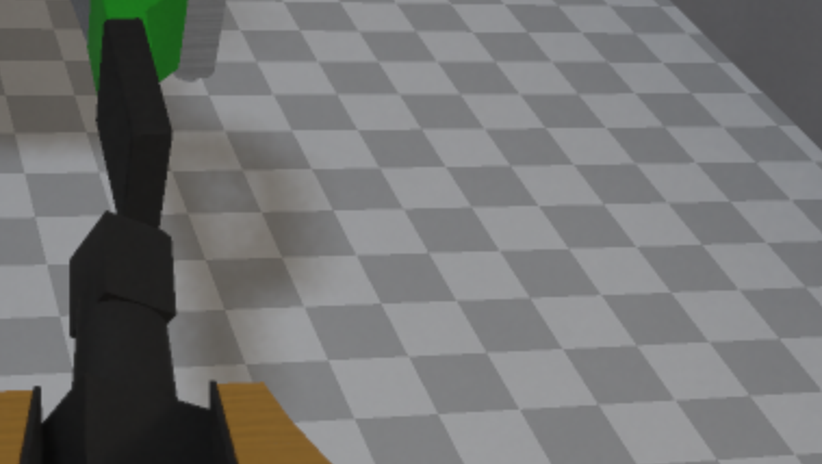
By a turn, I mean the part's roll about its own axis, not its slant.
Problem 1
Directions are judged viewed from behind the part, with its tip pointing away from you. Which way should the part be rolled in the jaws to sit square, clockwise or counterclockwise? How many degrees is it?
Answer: 29.4 degrees counterclockwise
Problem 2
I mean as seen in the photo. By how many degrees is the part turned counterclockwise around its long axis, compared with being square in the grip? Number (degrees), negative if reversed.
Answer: -29.4
